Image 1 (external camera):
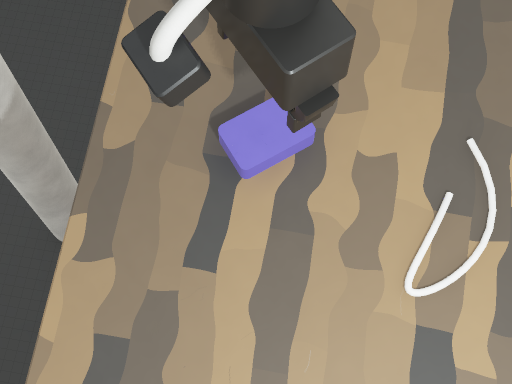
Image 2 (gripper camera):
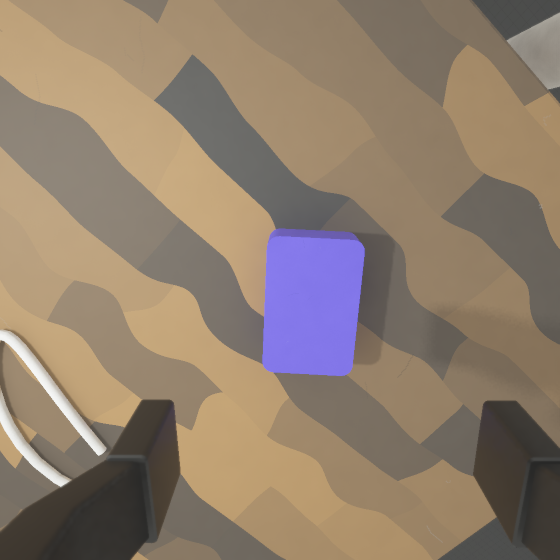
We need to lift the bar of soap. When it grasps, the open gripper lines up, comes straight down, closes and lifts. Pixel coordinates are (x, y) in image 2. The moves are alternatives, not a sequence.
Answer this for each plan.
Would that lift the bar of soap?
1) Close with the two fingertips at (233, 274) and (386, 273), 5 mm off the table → Yes
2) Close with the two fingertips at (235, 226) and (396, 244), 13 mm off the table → Yes
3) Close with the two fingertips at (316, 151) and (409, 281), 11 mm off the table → No
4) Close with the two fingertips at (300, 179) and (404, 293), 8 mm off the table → No
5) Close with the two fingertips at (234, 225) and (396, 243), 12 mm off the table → Yes
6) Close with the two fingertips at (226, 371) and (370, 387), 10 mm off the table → No
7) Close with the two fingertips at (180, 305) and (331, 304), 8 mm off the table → No
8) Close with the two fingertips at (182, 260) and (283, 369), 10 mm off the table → No
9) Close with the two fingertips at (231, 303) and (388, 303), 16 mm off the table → Yes
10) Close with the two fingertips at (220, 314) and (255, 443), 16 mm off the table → No
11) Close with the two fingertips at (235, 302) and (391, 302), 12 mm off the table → Yes
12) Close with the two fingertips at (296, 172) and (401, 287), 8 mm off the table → No
